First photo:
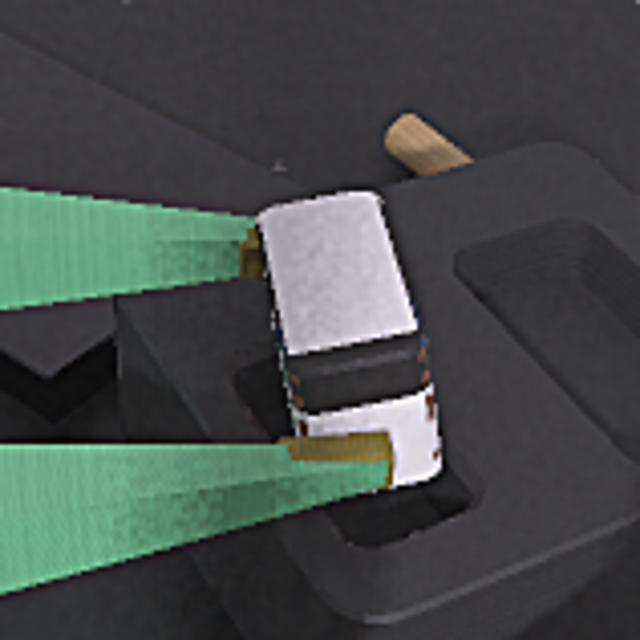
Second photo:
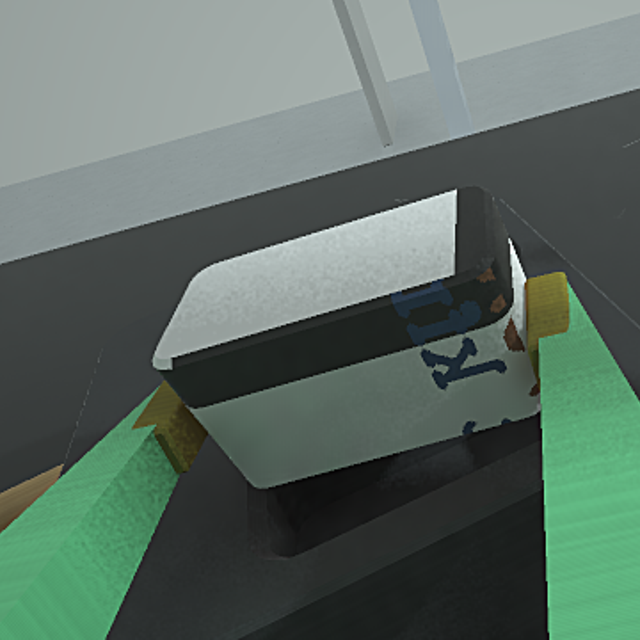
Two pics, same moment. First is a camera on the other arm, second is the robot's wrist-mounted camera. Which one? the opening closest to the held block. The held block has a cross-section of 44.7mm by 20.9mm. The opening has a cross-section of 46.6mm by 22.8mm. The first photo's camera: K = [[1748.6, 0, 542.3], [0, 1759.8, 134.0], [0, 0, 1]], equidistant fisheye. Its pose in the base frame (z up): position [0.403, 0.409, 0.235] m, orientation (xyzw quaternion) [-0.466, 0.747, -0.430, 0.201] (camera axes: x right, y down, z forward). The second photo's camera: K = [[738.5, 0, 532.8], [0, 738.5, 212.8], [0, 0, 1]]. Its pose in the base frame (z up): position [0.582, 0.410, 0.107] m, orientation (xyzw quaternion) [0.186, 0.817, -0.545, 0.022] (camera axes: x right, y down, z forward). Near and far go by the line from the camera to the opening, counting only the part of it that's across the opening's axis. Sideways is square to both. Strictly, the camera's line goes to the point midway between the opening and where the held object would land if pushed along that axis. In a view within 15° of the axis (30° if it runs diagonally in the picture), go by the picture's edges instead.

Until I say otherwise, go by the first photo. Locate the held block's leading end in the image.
[355, 401]

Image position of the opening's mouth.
[348, 428]

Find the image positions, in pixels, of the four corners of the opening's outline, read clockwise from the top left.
[222, 363], [340, 325], [484, 496], [357, 546]

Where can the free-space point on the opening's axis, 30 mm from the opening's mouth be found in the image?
[354, 283]

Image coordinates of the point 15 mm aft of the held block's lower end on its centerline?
[343, 328]

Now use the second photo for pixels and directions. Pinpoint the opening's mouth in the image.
[418, 429]

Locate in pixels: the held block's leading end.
[403, 399]

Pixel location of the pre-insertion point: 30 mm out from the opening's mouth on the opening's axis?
[349, 254]

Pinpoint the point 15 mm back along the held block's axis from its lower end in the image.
[360, 326]

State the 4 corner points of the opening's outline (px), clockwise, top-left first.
[259, 451], [533, 332], [591, 405], [264, 559]

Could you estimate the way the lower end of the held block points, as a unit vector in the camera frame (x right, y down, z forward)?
[0.29, 0.79, 0.53]

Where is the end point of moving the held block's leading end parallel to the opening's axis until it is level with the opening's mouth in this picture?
[413, 425]

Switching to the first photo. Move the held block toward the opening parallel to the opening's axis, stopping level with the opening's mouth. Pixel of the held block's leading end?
[354, 424]

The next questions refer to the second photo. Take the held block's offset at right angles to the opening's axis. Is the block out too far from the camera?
Yes

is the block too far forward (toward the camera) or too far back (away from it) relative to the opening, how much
too far back, 1.4 mm

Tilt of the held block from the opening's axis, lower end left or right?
Right

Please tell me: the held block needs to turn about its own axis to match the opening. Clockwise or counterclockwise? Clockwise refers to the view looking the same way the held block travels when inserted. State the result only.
Counterclockwise

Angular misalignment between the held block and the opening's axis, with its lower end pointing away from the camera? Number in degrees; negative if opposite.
7

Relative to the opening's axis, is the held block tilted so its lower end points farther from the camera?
Yes

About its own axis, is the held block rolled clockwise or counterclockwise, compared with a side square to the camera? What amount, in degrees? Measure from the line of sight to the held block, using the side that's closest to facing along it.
25° clockwise

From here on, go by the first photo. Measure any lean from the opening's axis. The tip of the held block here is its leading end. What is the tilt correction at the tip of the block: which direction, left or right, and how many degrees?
Left, 9°

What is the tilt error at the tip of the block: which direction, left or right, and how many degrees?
Right, 9°

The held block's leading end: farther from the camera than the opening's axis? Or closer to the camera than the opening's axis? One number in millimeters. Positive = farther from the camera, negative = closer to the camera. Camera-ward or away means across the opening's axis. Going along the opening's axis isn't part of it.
1.1
